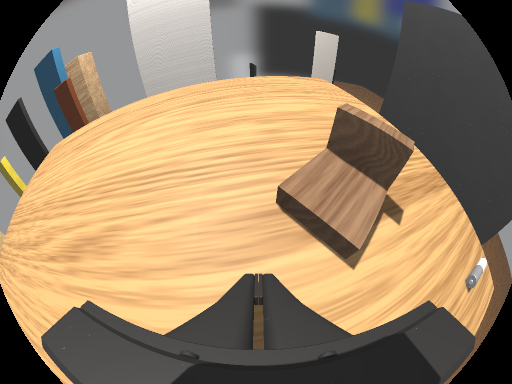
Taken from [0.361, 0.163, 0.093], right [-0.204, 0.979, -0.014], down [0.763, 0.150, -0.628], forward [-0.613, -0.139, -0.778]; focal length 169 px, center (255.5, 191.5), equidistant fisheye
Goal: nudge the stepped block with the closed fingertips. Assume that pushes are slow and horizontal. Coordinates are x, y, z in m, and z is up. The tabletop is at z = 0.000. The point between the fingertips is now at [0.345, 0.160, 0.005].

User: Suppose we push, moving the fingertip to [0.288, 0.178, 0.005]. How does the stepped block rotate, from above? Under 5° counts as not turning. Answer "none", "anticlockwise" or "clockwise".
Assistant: clockwise

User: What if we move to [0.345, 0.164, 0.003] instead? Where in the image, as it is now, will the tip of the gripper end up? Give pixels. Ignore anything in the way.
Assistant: [266, 279]

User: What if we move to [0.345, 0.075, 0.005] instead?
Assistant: [134, 237]
